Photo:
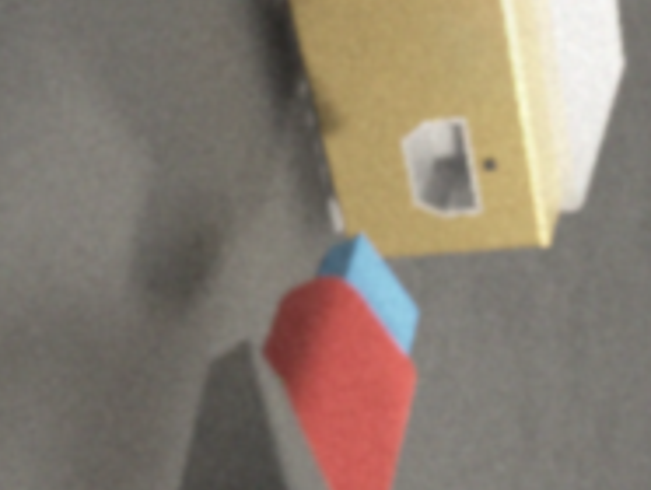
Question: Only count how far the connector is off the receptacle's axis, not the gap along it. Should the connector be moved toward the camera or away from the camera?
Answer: away from the camera

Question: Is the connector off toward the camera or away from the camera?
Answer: toward the camera

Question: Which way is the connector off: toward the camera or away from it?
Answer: Toward the camera, 1.4 mm.

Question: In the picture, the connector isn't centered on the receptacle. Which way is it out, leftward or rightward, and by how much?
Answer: Leftward, 3.2 mm

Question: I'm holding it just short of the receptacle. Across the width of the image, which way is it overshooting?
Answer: To the left.

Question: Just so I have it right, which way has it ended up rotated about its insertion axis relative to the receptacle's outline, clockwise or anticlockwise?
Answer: Anticlockwise

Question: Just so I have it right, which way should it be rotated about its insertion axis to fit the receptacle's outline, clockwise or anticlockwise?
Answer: Clockwise

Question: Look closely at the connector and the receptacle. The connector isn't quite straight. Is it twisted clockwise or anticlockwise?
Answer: anticlockwise

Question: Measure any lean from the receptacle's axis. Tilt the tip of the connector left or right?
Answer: Right

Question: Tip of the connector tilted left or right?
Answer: Left
